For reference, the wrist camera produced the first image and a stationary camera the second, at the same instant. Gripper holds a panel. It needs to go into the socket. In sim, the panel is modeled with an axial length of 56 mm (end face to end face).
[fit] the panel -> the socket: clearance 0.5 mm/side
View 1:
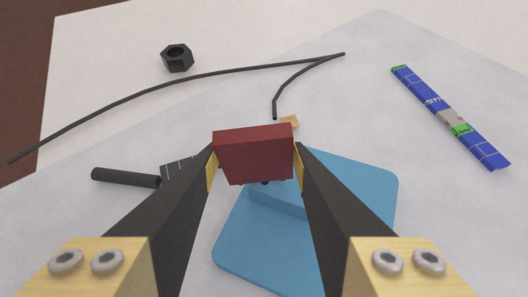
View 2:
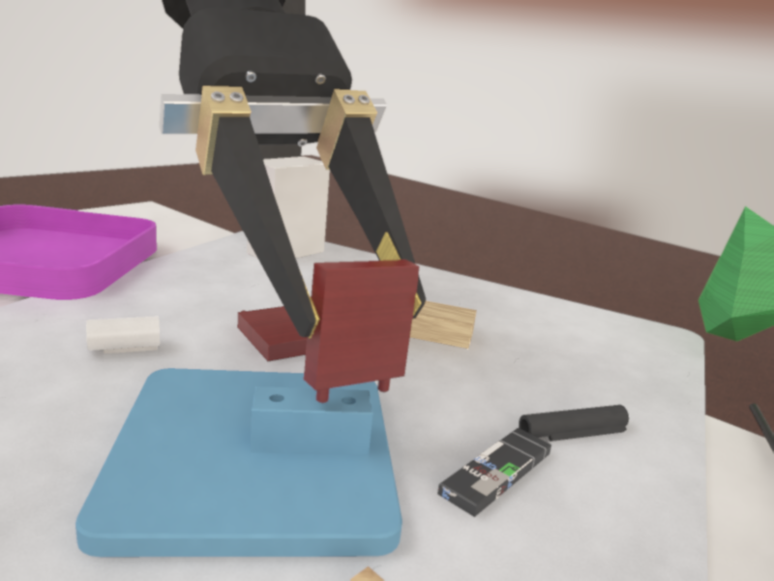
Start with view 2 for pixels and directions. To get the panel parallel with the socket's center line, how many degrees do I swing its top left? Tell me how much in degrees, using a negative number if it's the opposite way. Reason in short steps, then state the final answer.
Bottom at (353, 395)
50 mm back along its center line: (366, 279)
If it were straight, that would be at (364, 282)
The difference has a component of 2.6 px right
At about 2.56 px/mm, that's 2.6 / 2.56 = 1.0 mm
Its top leans asin(1.0 / 50) = 1° that way, so its bottom points left
Answer: +1
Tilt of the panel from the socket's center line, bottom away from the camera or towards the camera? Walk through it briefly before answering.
Bottom at (353, 395)
50 mm back along its center line: (366, 279)
If it were straight, that would be at (364, 282)
The difference has a component of 3.7 px away from the camera
At about 0.88 px/mm, that's 3.7 / 0.88 = 4.2 mm
Its top leans asin(4.2 / 50) = 5° that way, so its bottom points towards the camera
Answer: Towards
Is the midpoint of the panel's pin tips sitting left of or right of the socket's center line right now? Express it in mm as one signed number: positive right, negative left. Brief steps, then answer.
Bottom at (353, 395), socket at (313, 399)
Gap along the axis ≈ 1.8 mm
Pushed straight in, it lands at (353, 399)
Its miss has a component of 39.9 px right
Scale that way ≈ 2.43 px/mm
Offset = 39.9 / 2.43 = 16.4 mm
Answer: +16.4
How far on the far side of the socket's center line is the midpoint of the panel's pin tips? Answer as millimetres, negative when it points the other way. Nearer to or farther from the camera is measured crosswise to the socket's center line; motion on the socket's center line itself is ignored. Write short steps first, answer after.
View 2: bottom at (353, 395), socket at (313, 399)
View 1: bottom at (261, 180), socket at (284, 188)
Let g be the gap along the axis, d the offset away from view 2's camera, and s the offset to the right in view 2
s ≈ 16.5 mm
In view 2 it looks 2.4 mm out along the axis: 0.86 g + 0.51 d - 0.02 s = 2.4
In view 1 it looks 4.1 mm out along the axis: 0.47 g - 0.83 d + 0.3 s = 4.1
Solving: g = 1.9 mm, d = 2.1 mm
Answer: +2.1
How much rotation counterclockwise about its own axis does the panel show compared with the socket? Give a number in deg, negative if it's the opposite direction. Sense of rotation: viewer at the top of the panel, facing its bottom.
+26
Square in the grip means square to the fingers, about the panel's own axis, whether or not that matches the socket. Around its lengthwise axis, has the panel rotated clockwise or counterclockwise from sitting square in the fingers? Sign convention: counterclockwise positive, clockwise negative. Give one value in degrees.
+4
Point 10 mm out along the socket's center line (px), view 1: (284, 180)
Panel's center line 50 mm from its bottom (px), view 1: (253, 140)
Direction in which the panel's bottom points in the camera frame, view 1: [0.10, 0.54, 0.84]
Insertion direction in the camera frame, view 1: [0.04, 0.59, 0.80]
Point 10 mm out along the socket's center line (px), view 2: (314, 377)
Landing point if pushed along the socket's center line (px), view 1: (261, 181)
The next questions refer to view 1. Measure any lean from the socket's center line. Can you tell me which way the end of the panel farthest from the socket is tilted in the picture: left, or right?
Left
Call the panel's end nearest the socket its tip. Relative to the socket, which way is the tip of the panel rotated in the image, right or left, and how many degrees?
Right, 3 degrees
